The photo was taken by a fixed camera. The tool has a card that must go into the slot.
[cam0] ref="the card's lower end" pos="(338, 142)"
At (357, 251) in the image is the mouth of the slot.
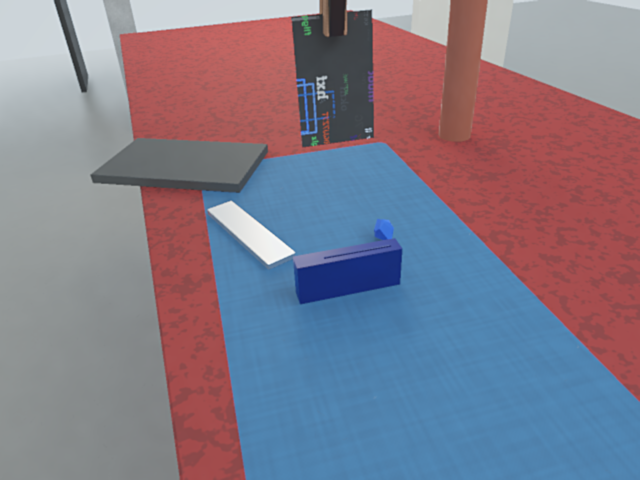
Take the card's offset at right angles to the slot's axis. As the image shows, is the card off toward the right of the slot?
No
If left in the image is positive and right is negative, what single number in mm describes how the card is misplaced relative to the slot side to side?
+14.1 mm
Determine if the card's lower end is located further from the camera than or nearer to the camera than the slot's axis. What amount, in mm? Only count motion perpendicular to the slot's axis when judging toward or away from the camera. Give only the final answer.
Further, 15.7 mm
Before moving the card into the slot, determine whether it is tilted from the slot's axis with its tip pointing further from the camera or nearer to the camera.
Nearer
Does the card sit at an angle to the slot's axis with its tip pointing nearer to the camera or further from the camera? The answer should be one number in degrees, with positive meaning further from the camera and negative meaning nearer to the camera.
-5
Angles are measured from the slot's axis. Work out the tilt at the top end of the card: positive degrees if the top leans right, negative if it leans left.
-2°
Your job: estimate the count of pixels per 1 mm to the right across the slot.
1.3
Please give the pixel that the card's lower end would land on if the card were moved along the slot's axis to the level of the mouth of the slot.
(340, 240)
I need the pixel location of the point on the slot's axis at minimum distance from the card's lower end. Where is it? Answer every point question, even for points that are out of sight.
(358, 151)
